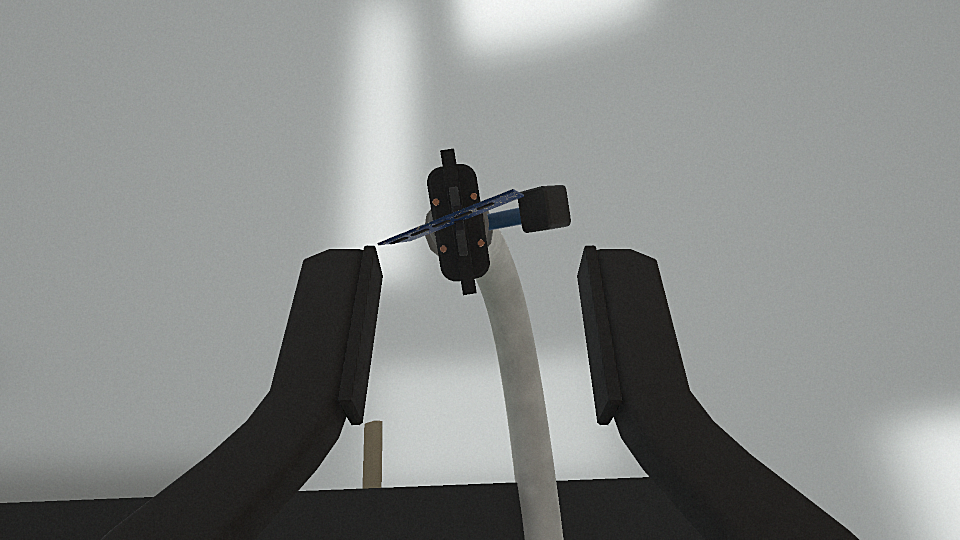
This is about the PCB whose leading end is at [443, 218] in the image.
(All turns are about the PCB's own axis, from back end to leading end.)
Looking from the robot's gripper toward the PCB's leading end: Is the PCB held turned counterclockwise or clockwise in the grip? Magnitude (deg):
12° clockwise
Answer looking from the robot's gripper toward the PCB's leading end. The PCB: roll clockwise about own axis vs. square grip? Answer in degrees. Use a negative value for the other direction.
12
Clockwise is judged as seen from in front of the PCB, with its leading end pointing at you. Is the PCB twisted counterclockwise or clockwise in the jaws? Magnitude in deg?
12° counterclockwise
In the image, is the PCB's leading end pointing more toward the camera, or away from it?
Toward
